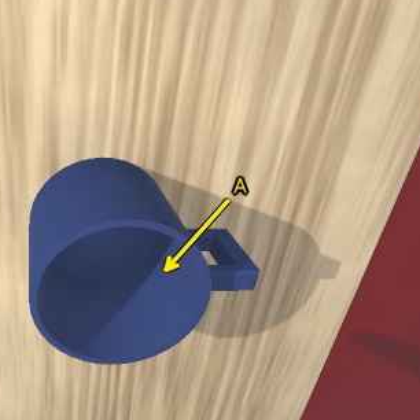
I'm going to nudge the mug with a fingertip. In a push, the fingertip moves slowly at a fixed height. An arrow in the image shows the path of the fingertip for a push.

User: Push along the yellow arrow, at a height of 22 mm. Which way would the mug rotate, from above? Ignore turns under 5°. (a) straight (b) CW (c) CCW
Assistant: b
